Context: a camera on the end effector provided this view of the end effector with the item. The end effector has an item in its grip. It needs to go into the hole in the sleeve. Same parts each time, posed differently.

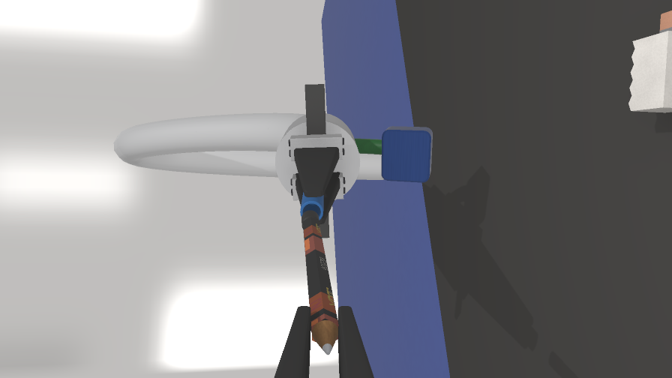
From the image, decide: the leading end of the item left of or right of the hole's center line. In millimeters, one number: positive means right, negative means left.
-1
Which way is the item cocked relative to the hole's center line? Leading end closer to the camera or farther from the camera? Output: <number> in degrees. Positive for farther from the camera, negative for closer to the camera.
2.4
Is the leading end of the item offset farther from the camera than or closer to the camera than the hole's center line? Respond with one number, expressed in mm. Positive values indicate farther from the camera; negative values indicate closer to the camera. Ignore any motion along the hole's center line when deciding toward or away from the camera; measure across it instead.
-3

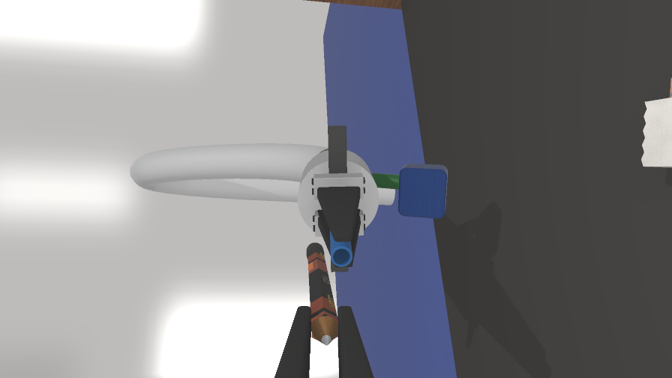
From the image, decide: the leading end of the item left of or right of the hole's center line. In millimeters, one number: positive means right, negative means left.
-14
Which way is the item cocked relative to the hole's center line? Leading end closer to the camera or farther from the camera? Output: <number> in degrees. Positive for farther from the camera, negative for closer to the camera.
9.5
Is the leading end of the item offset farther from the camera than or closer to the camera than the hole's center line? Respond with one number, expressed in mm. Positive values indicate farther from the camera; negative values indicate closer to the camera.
-15
